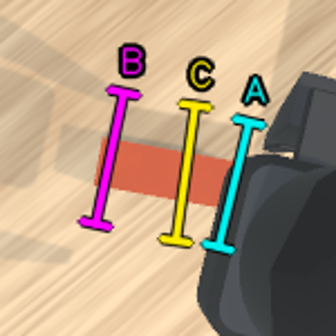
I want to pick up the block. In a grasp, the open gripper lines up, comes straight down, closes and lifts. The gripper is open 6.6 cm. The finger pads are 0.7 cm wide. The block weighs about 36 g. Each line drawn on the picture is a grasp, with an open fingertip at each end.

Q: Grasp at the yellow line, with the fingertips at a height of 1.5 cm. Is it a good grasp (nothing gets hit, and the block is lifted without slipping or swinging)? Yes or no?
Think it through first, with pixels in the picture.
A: Open fingertips: [176, 240] and [195, 105]
Way in: clear.
The fingers overlap it by 1.1 cm from their tips.
Width at the pads: 2.2 cm
Once gripped, the pads press on it head-on.
Weight: about 36 g
Center of mass: [165, 173], 1.0 cm horizontally from the middle of where it's gripped
The pads can hold that.
Answer: Yes
